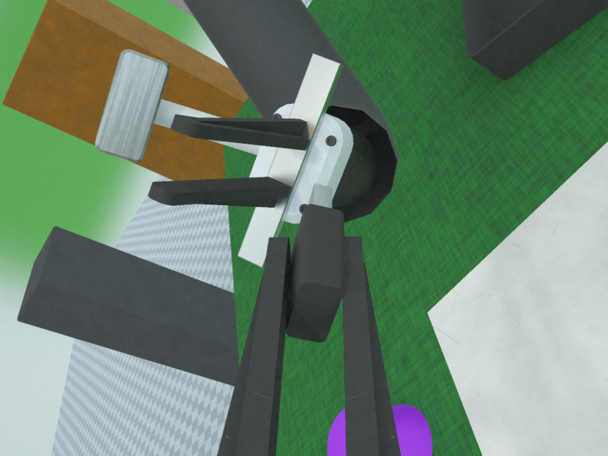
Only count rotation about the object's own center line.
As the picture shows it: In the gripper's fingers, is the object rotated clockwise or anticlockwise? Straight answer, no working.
Clockwise
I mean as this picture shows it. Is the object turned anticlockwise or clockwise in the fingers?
Clockwise
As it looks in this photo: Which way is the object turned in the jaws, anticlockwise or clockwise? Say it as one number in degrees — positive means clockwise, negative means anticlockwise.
+16
